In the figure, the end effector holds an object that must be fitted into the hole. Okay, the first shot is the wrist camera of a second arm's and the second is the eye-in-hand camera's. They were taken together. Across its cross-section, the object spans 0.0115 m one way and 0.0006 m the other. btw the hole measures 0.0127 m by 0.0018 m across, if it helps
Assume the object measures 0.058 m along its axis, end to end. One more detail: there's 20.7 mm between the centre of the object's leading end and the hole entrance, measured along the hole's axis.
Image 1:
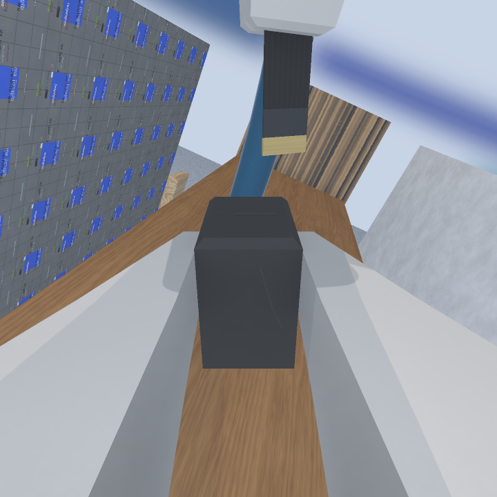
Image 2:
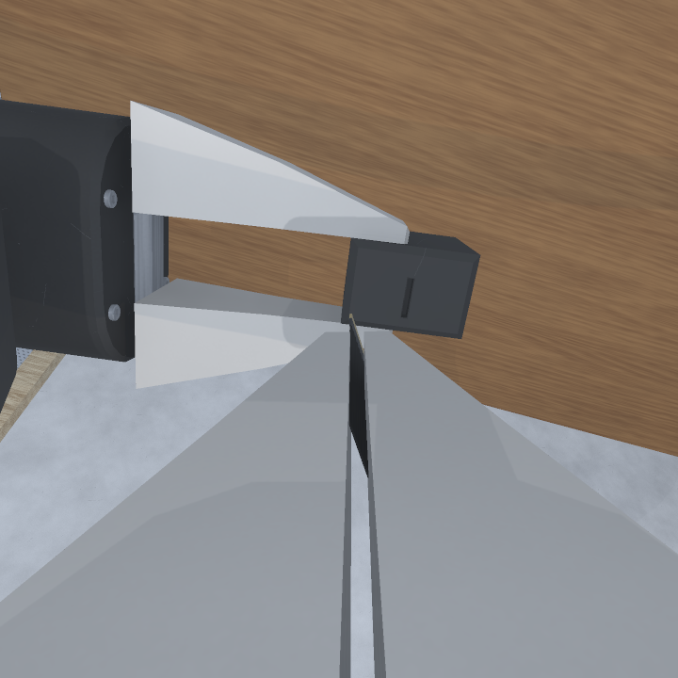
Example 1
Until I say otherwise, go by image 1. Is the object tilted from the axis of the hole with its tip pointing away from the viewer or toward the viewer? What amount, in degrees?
0°

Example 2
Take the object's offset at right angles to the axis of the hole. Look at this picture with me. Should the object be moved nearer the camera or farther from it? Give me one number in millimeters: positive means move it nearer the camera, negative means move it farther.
-14.7 mm

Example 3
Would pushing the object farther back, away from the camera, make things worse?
No

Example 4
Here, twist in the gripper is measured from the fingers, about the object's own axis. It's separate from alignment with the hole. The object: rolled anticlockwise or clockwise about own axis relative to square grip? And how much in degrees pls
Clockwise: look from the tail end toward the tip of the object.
16° anticlockwise

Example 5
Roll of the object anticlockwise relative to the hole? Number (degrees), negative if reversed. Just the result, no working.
25

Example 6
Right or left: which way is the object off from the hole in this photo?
It's off to the right.
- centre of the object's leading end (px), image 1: (284, 153)
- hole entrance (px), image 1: (255, 214)
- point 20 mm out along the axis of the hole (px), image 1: (256, 146)
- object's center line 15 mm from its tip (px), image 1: (287, 84)
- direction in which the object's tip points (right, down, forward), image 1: [0.00, 0.90, 0.43]
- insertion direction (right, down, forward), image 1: [0.00, 0.90, 0.43]
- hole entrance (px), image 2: (407, 298)
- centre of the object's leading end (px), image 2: (356, 332)
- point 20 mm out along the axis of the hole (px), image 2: (414, 317)
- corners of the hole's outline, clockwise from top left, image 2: (408, 278), (414, 279), (406, 318), (401, 317)
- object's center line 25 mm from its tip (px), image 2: (357, 368)
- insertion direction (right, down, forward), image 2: [0.03, -0.34, 0.94]
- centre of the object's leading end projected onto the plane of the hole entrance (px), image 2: (356, 311)
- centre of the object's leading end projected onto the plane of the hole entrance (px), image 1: (280, 234)

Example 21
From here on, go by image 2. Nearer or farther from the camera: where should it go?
nearer
